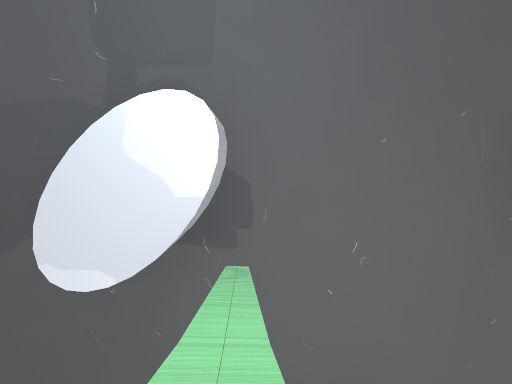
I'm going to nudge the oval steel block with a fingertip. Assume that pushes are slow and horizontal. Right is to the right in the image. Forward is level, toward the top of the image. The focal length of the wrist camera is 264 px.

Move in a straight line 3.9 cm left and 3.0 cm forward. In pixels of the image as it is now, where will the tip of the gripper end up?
[159, 212]

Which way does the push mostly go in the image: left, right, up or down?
left

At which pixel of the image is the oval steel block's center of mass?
[139, 191]

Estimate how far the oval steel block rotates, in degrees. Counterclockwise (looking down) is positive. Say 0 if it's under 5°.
0

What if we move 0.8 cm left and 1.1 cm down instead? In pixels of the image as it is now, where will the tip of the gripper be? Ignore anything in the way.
[225, 263]

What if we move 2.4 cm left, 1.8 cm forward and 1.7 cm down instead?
[197, 229]

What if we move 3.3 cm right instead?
[302, 271]

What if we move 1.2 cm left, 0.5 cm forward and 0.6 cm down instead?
[215, 257]
